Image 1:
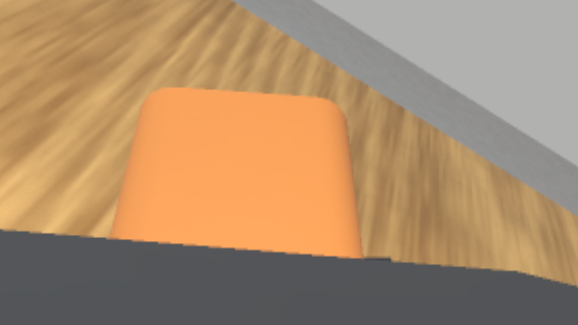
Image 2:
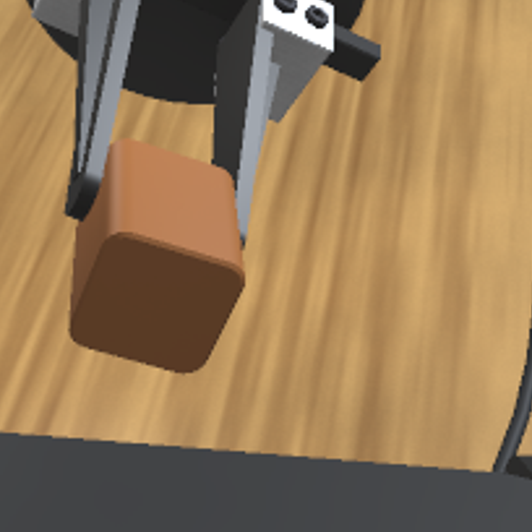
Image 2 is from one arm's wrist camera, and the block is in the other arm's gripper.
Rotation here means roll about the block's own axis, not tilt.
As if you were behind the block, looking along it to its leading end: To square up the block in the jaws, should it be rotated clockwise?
No
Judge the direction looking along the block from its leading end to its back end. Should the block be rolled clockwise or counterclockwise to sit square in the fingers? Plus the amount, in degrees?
Clockwise, 5°
